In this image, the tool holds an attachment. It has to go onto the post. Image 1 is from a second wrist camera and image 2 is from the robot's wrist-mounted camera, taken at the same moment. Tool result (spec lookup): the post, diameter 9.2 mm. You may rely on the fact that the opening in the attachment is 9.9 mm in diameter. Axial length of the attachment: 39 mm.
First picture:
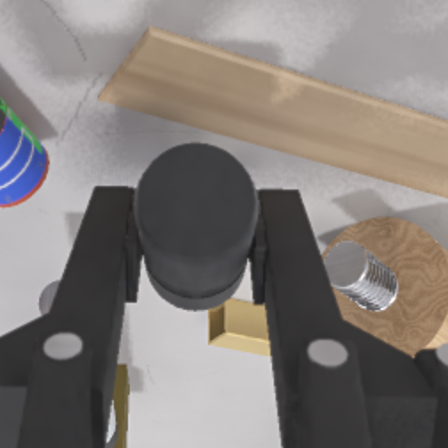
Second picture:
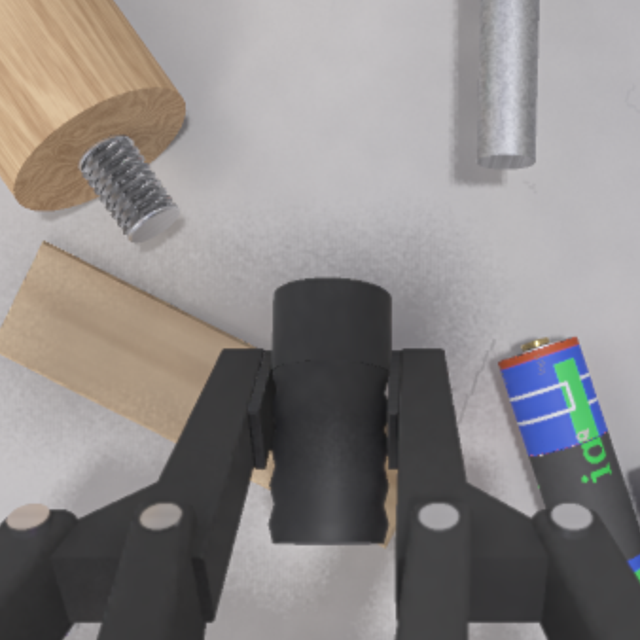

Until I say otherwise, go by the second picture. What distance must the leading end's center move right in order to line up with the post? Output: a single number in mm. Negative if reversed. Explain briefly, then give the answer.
Leading end at (332, 295), post at (506, 162)
Gap along the axis ≈ 21.3 mm
Pushed straight on, it lands at (335, 159)
Its miss has a component of 170.5 px left
Scale that way ≈ 6.39 px/mm
Offset = 170.5 / 6.39 = 26.7 mm
Answer: 26.7

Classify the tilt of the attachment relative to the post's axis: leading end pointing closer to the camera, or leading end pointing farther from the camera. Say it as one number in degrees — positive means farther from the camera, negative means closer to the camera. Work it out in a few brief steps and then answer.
If it were straight, the attachment would be seen about 84° from end-on
It's seen about 73° from end-on
Its tail end leans 84 - 73 = 11° closer to the camera, so its leading end points farther from the camera
Answer: 11

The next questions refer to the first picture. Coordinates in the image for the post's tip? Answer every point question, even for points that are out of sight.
(61, 301)

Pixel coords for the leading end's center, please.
(195, 258)

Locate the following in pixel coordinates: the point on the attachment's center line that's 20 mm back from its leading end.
(195, 231)

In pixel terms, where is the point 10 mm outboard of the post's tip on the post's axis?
(56, 281)

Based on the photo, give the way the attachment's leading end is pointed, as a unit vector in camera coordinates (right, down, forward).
[0.03, 0.47, 0.88]

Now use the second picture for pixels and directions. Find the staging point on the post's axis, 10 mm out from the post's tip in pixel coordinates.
(504, 226)

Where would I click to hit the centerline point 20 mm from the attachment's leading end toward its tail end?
(330, 421)

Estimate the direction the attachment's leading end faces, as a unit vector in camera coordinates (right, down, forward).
[0.00, -0.98, 0.17]

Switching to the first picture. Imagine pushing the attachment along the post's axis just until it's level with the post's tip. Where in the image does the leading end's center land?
(192, 302)
